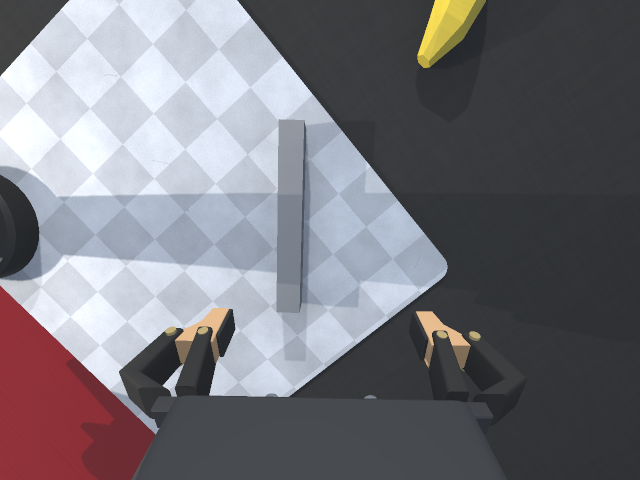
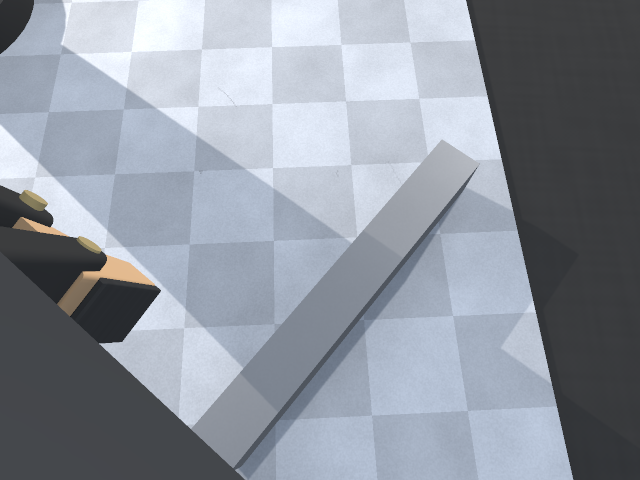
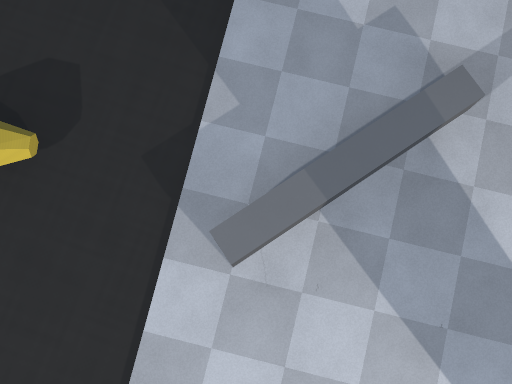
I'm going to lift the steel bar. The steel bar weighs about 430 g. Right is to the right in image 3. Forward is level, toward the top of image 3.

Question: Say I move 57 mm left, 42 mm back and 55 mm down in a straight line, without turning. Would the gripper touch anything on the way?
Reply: No.
